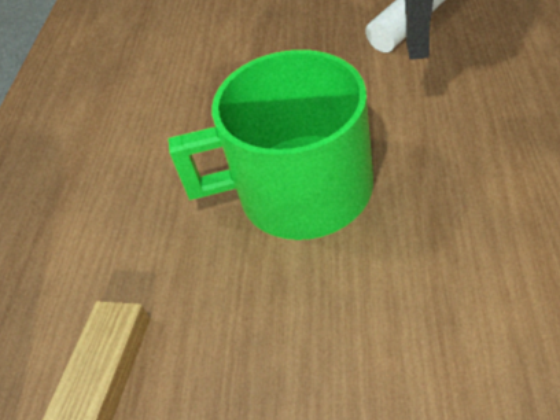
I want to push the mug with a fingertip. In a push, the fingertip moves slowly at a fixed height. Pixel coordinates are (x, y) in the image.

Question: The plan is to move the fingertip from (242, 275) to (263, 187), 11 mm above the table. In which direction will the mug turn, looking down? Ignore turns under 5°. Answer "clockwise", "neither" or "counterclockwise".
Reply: clockwise
